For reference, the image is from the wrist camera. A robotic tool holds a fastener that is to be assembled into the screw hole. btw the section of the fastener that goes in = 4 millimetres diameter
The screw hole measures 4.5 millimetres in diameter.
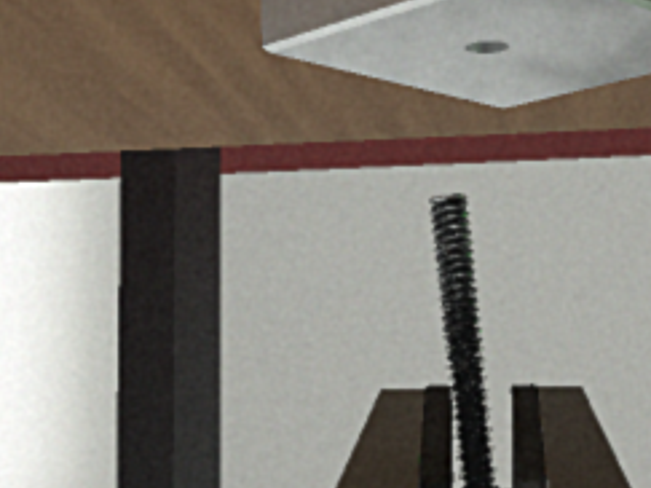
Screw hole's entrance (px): (487,47)
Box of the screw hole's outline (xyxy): [465, 41, 509, 53]
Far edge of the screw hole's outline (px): (487,53)
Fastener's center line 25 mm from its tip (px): (475,457)
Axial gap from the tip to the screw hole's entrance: 15.3 mm
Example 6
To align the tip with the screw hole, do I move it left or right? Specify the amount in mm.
Right, 4.3 mm
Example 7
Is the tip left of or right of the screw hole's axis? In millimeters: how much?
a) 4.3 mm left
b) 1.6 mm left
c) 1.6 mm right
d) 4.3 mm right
a
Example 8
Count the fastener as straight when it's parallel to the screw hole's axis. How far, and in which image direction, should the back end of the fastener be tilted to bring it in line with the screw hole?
5° to the left
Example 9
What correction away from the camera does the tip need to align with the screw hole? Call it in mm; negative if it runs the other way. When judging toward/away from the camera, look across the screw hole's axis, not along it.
+1.3
